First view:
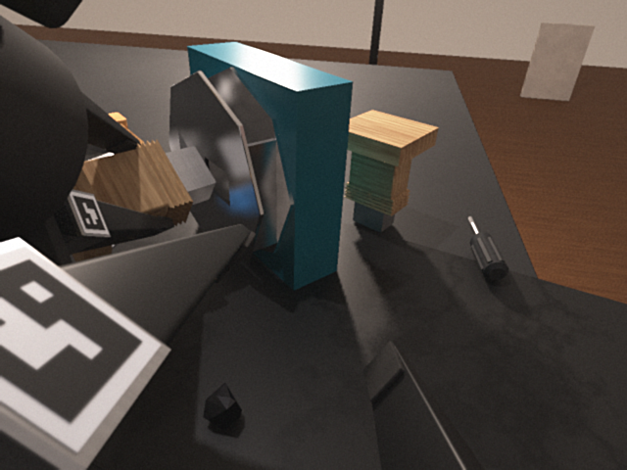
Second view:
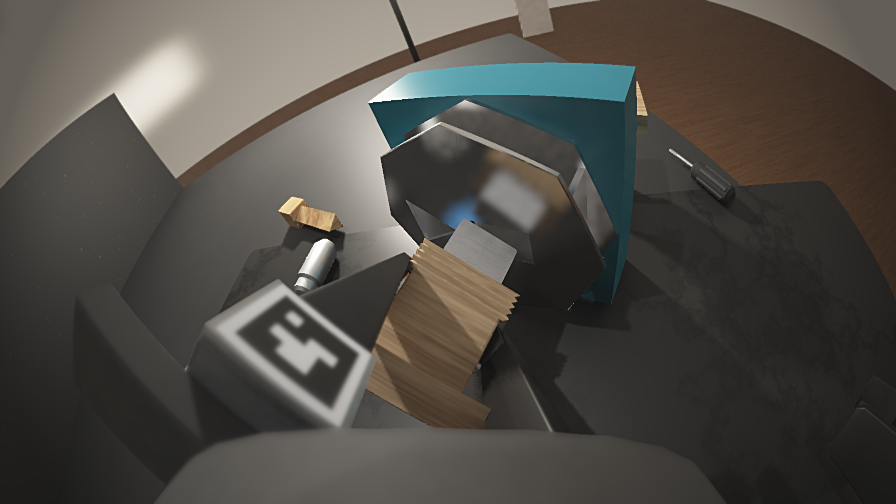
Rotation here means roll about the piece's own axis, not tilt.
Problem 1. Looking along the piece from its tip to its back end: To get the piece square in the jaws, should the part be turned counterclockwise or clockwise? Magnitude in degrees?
12 deg counterclockwise
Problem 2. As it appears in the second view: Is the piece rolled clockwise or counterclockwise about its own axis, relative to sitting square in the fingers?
Counterclockwise
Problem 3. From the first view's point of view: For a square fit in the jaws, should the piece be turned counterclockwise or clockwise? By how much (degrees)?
12 deg clockwise
